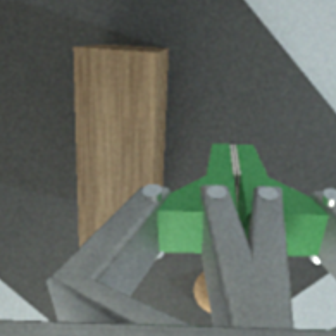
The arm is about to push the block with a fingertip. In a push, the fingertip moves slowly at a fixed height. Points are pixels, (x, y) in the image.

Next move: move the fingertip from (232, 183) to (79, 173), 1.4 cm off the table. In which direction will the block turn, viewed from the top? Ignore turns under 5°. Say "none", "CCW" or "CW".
CW

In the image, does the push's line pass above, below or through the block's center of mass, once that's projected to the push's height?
Below it

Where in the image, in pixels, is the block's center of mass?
(126, 145)

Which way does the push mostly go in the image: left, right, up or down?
left
